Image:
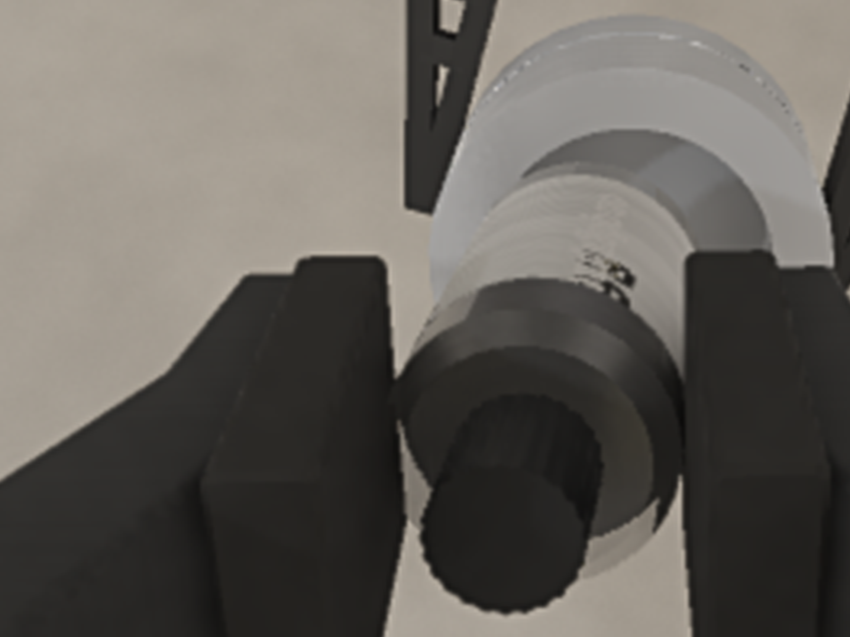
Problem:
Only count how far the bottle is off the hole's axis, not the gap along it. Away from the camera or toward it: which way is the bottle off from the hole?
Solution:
toward
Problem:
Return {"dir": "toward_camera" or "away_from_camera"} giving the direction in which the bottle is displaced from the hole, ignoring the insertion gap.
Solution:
{"dir": "toward_camera"}
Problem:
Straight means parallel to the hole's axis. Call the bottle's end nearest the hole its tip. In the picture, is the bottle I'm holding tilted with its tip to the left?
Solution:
No
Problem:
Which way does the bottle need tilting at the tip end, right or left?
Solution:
Left
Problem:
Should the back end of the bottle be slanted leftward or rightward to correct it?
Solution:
It should be slanted rightward.
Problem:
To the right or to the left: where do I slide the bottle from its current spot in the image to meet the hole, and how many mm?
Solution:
To the right, 4.0 mm
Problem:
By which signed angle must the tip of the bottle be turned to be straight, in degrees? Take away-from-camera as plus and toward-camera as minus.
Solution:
-2°
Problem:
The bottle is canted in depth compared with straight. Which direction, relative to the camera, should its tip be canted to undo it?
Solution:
Toward the camera
